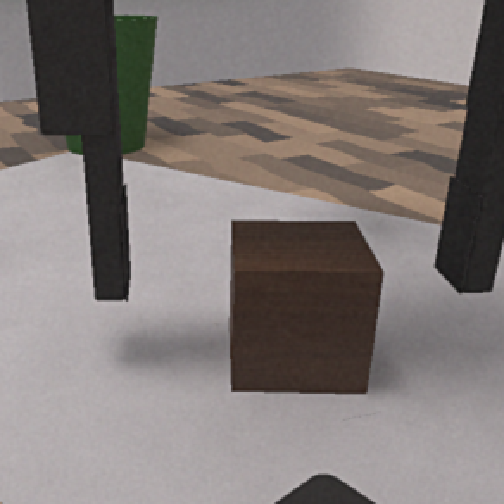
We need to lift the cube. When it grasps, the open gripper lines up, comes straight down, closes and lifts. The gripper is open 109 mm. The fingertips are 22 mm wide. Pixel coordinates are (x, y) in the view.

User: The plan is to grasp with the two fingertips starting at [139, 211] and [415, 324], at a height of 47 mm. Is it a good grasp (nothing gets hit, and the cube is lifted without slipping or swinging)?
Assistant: No.
